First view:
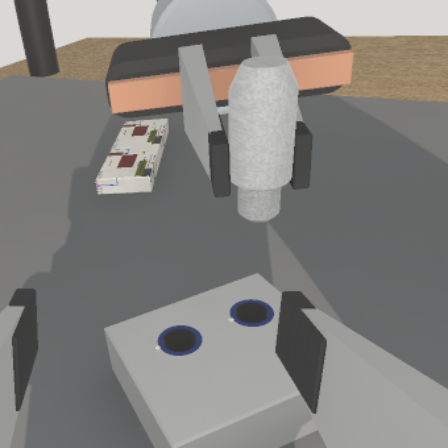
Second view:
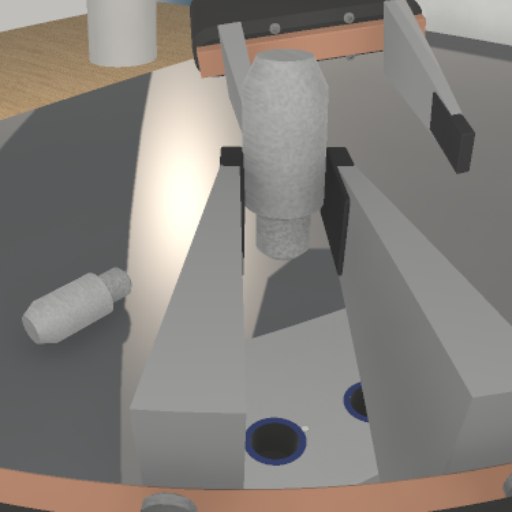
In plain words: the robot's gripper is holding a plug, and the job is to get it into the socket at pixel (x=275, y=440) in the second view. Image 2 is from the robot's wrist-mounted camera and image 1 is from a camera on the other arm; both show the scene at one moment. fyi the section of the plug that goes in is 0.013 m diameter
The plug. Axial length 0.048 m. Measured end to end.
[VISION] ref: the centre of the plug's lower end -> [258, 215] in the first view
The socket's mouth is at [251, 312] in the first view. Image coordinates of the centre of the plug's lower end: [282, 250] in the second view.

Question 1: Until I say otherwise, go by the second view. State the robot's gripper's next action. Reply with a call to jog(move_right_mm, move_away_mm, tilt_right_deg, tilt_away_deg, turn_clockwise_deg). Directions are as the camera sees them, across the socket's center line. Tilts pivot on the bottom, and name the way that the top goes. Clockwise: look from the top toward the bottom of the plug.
jog(1.8, -16.6, 2, -2, 0)
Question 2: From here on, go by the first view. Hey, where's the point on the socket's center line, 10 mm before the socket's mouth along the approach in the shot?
[251, 293]
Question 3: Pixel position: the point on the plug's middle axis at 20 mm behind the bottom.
[260, 158]
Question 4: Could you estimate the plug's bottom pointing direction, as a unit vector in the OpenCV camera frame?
[0.12, 0.83, 0.55]
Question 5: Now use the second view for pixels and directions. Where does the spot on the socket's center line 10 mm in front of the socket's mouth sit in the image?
[277, 419]
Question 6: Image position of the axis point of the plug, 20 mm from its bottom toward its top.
[284, 176]
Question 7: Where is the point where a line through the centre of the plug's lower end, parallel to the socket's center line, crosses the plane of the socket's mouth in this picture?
[272, 397]
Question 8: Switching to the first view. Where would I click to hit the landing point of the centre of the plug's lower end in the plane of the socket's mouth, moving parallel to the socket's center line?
[258, 340]
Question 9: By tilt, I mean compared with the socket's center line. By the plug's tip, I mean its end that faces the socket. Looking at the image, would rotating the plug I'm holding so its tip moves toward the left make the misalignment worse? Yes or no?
Yes
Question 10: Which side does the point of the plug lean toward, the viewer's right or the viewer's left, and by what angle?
The viewer's left, 1.8°
